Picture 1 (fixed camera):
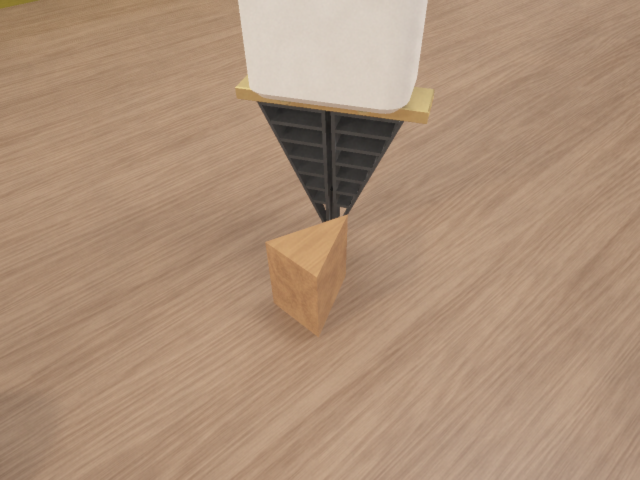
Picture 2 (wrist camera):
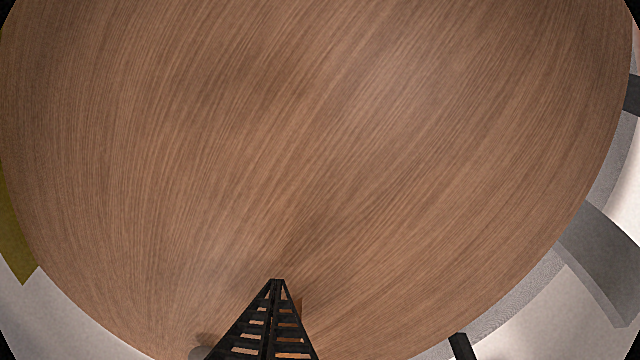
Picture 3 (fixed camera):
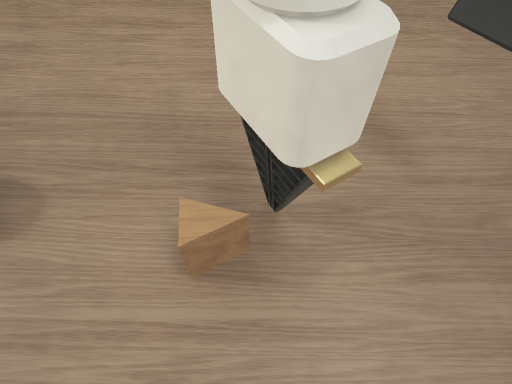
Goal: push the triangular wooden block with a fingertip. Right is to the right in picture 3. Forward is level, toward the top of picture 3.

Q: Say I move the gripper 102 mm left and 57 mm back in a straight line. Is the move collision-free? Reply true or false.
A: false
